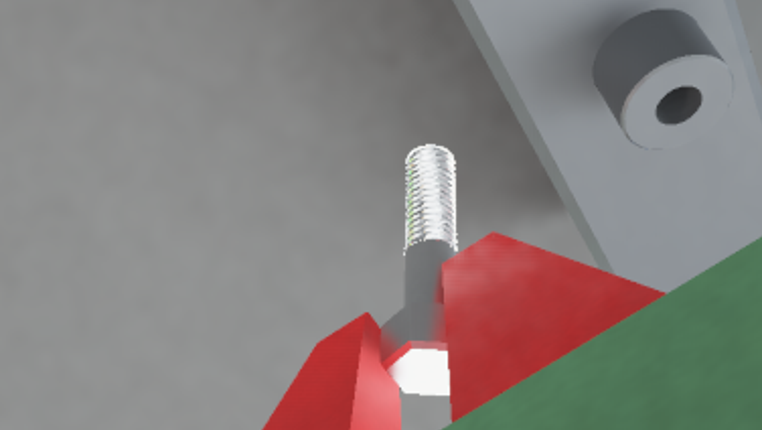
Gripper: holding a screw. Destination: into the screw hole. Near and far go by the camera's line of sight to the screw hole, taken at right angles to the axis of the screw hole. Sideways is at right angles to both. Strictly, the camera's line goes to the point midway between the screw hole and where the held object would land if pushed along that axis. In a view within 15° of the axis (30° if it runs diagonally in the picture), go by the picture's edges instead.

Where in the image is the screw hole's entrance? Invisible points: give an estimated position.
[678, 105]

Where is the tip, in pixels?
[430, 160]

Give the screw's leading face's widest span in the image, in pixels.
48 px

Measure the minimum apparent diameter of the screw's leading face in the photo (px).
33 px

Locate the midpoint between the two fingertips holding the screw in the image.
[419, 306]

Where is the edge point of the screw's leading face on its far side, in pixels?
[439, 175]

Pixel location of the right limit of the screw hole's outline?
[701, 93]

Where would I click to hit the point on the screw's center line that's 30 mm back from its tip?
[431, 366]

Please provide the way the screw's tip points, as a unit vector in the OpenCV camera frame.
[0.03, -0.76, 0.65]

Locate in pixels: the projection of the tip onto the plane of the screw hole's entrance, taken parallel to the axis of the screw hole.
[411, 111]

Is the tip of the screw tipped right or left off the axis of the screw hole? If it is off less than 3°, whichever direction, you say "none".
Right

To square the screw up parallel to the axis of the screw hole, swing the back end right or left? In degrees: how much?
Right, 15°

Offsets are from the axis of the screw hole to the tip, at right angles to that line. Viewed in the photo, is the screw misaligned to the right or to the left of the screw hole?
Left

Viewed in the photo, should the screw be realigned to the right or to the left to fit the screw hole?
Right

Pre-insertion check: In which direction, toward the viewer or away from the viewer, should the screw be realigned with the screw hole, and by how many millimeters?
Away from the viewer, 22.3 mm

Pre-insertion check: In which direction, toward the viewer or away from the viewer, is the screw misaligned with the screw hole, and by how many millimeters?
Toward the viewer, 22.3 mm
